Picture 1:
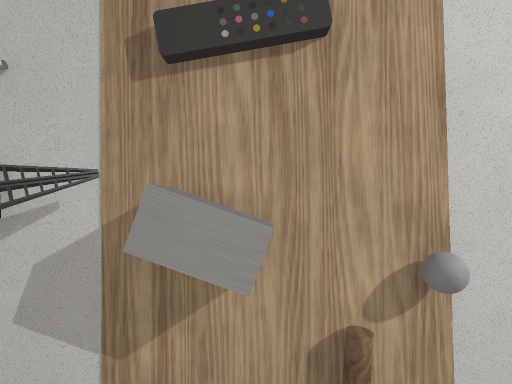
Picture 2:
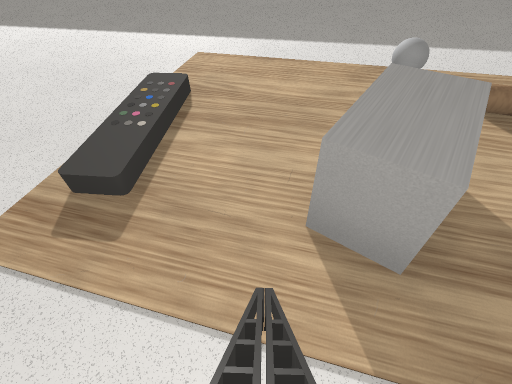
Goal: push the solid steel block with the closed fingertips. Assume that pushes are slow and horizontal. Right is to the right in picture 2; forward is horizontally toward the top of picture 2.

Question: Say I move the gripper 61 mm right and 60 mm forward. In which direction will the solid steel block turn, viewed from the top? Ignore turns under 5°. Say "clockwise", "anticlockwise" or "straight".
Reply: straight

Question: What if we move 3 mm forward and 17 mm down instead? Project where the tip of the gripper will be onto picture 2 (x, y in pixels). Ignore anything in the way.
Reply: [264, 302]

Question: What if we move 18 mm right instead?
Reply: [306, 293]

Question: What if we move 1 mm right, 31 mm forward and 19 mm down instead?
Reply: [264, 254]

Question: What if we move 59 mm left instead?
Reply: [127, 294]

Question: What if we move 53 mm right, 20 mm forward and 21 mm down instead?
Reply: [362, 273]

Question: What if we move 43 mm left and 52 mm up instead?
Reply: [117, 219]
